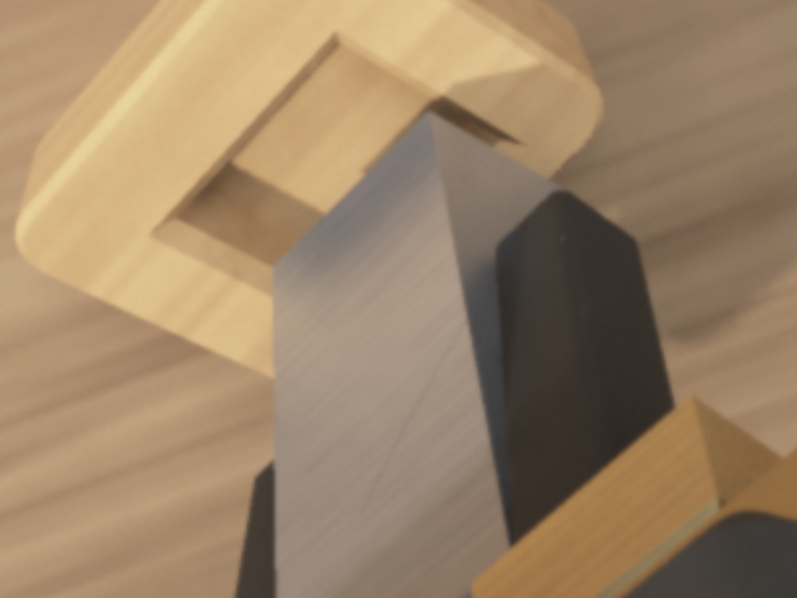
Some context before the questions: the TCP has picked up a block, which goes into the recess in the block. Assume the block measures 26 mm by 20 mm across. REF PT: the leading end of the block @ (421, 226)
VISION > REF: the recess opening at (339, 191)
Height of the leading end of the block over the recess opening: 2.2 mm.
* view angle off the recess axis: 43°
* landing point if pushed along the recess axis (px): (418, 211)

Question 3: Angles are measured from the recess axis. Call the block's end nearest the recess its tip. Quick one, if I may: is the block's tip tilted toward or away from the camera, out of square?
Toward

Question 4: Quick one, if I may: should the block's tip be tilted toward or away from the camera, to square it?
Away

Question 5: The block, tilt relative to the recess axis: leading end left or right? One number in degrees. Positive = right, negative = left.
0

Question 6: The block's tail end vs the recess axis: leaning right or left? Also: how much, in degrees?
0°

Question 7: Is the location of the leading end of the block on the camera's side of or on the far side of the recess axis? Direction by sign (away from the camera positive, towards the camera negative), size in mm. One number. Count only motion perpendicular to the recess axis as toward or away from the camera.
4.3

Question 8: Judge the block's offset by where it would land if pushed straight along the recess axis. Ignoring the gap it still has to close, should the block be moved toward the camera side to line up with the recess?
Yes
